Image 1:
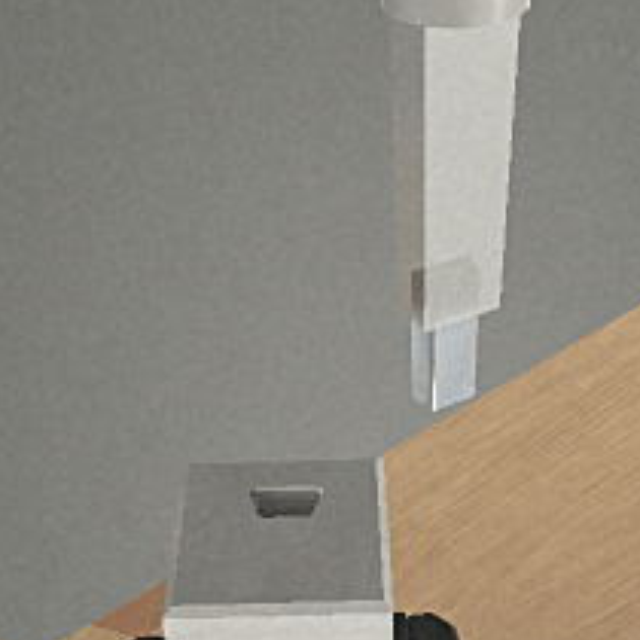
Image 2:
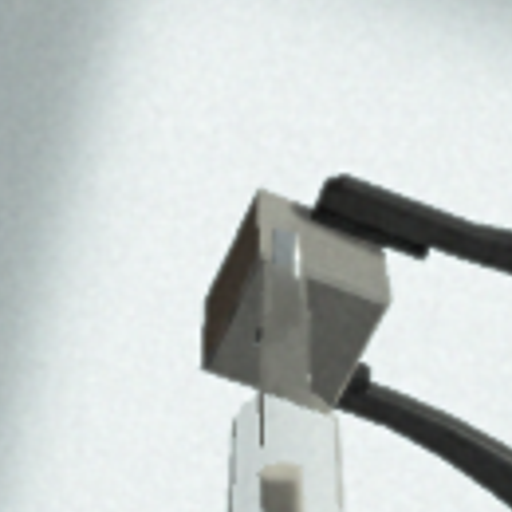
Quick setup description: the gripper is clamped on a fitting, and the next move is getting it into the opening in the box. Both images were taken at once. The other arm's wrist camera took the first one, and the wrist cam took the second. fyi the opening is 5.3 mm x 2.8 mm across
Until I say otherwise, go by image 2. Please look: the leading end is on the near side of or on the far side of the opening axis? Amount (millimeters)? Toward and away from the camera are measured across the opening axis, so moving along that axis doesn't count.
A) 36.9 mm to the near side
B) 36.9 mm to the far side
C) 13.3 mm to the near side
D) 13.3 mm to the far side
C
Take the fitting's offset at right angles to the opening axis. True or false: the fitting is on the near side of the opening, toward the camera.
True
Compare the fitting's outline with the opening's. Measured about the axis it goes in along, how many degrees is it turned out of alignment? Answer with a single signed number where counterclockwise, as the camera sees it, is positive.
+26 degrees
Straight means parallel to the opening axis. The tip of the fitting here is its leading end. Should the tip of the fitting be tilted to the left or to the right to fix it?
The tip should be tilted to the left.
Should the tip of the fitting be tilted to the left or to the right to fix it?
The tip should be tilted to the left.
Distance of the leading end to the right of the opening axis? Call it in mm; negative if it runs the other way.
1.6
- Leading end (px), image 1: (445, 394)
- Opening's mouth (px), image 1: (286, 501)
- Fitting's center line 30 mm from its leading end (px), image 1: (455, 19)
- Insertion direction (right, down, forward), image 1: [0.02, 0.79, 0.62]
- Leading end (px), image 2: (286, 249)
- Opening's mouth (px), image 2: (274, 328)
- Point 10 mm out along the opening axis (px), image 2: (276, 379)
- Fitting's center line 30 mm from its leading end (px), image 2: (286, 426)
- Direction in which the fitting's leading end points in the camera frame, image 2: [-0.03, -0.48, 0.88]
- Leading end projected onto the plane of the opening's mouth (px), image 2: (284, 218)
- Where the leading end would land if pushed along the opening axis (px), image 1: (442, 458)
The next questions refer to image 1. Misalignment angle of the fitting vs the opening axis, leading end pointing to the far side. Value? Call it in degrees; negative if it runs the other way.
-1
